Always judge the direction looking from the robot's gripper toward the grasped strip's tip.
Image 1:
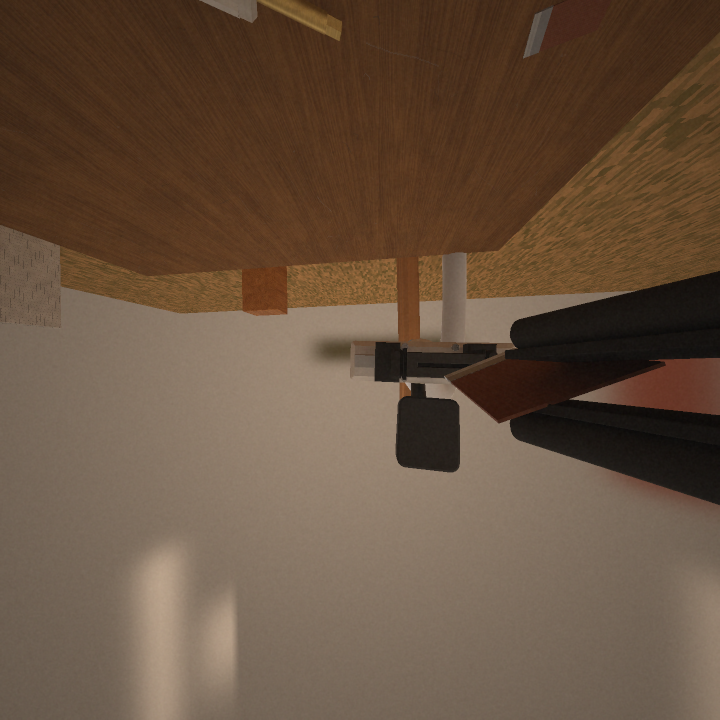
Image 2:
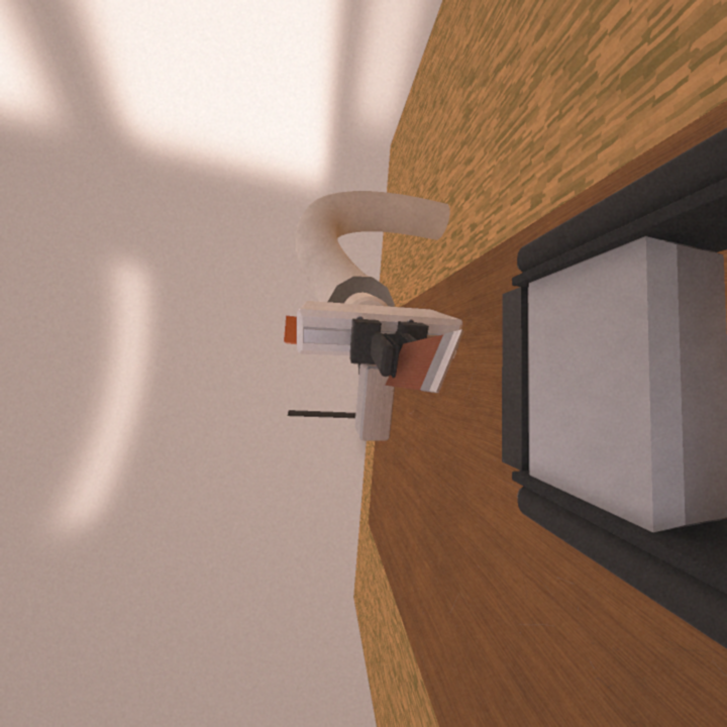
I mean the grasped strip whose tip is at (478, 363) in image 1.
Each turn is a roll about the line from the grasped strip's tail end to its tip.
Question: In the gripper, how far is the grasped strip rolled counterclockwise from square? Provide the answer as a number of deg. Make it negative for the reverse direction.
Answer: 25
